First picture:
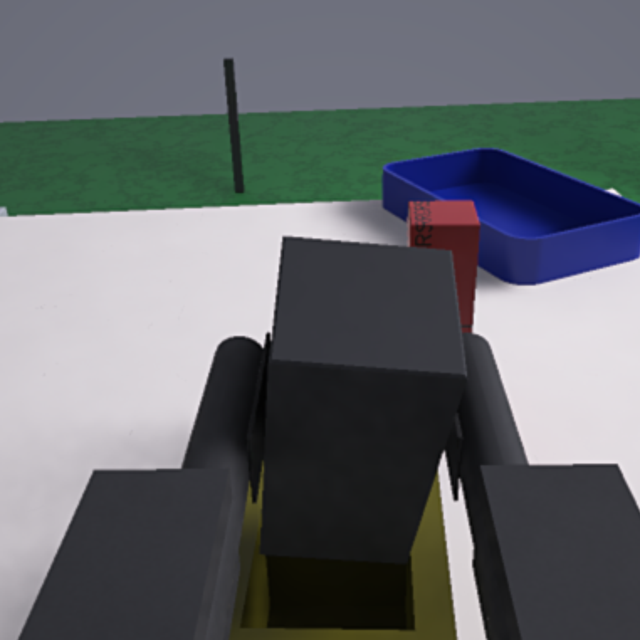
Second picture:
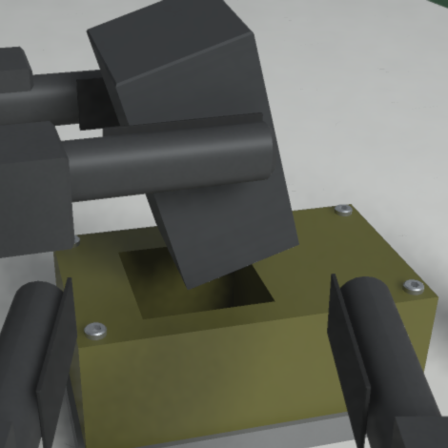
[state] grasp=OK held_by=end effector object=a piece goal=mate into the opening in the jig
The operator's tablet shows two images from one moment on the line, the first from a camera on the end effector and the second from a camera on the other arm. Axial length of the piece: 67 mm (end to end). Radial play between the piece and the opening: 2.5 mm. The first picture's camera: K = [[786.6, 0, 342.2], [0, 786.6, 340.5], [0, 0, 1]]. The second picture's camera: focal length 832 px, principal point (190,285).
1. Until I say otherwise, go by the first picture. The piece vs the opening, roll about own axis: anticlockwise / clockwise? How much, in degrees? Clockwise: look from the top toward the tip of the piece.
1.7° anticlockwise

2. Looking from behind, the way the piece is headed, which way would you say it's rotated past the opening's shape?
Counterclockwise.

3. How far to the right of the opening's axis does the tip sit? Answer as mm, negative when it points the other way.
1

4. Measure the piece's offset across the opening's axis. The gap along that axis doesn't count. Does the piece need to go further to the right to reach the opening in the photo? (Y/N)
N

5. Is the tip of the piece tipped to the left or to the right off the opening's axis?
Left

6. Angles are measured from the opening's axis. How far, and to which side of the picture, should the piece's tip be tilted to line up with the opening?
6.1° to the right

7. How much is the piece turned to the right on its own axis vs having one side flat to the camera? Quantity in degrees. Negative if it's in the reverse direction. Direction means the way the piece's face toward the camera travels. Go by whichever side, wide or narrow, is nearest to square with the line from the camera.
6.9

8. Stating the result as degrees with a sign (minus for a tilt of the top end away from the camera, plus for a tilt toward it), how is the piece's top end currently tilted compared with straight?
+17.6°

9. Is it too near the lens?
No
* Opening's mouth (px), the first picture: (331,564)
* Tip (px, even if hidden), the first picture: (335,496)
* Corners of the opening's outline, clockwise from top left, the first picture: (261,509), (408,511), (415,630), (239,628)
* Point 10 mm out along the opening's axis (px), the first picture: (330,533)
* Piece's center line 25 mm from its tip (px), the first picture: (345,436)
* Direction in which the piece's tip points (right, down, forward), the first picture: [-0.10, 0.69, 0.72]
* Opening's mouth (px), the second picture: (193,275)
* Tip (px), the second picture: (224,234)
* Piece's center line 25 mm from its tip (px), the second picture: (204,167)
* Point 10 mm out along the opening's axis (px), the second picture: (193,247)
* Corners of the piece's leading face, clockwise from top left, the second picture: (158,224), (256,185), (297,245), (189,289)
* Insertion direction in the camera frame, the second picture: [-0.01, 0.85, 0.53]
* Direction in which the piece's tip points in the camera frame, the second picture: [0.25, 0.70, 0.67]
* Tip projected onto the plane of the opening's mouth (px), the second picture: (223,273)
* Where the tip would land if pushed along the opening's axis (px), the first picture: (336,537)
